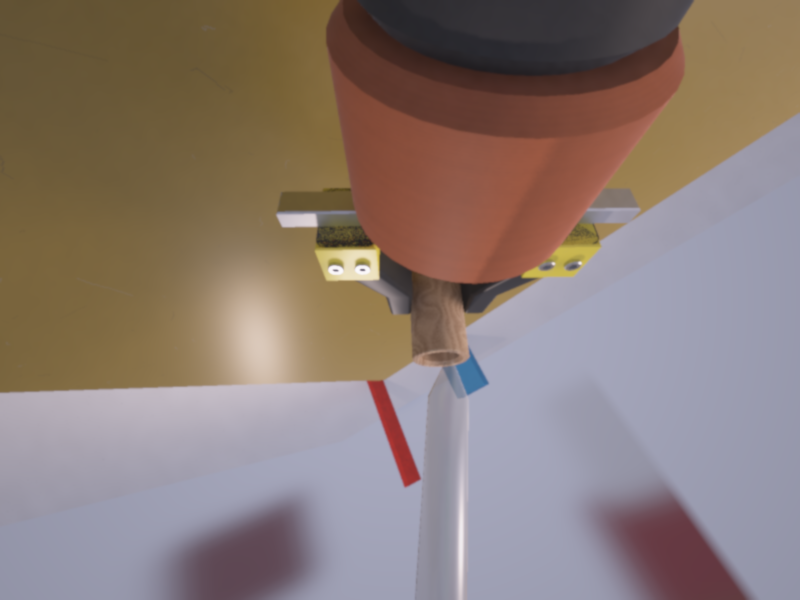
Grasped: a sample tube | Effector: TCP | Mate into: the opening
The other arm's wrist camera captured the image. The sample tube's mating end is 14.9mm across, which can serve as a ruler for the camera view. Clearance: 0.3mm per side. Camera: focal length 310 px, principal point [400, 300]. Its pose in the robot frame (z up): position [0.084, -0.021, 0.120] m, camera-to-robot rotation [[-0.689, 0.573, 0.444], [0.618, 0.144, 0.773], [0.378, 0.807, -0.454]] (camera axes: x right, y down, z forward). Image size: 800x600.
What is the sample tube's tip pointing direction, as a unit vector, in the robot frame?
[-0.38, 0.29, -0.88]
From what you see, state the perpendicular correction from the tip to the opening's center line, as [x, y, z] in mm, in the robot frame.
[4.3, 1.0, -1.1]
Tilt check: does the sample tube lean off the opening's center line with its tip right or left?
Right
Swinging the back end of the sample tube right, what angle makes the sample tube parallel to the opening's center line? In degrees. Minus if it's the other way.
+7
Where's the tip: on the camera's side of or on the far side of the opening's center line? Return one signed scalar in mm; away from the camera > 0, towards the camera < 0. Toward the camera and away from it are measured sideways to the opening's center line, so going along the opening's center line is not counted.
-3.1
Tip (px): [449, 362]
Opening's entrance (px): [440, 359]
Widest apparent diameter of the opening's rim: 38 px
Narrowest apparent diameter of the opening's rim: 11 px
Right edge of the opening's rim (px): [459, 358]
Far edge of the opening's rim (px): [441, 364]
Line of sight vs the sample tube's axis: 73°
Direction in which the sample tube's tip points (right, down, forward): [0.11, -0.88, 0.46]
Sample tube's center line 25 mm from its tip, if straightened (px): [456, 431]
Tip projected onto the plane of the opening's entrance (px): [448, 356]
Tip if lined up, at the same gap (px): [441, 365]
